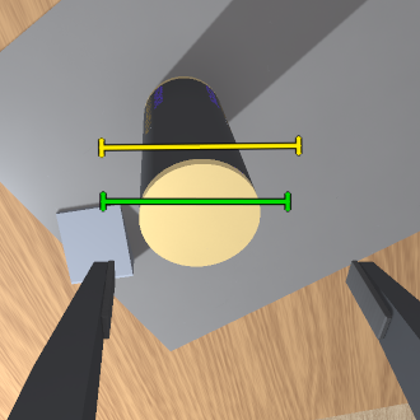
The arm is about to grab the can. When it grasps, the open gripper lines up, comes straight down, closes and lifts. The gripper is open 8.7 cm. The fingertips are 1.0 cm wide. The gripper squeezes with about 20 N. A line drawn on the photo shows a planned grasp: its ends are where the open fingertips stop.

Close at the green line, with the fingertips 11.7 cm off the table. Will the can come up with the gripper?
Yes
